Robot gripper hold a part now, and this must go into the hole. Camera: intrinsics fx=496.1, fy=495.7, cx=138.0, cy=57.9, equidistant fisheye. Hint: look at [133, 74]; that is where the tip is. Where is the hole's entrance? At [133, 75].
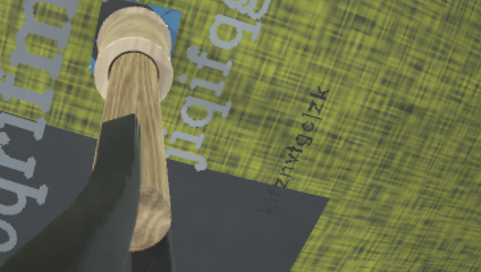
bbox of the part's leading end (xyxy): [110, 52, 157, 96]
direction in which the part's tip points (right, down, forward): [0.00, -0.28, 0.96]
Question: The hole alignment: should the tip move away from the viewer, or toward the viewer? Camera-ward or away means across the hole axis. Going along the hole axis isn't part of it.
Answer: away
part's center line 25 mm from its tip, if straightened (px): [133, 105]
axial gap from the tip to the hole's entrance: 2.8 mm
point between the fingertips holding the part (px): [136, 160]
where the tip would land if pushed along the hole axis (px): [133, 72]
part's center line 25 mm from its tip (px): [132, 105]
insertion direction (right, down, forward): [0.00, -0.28, 0.96]
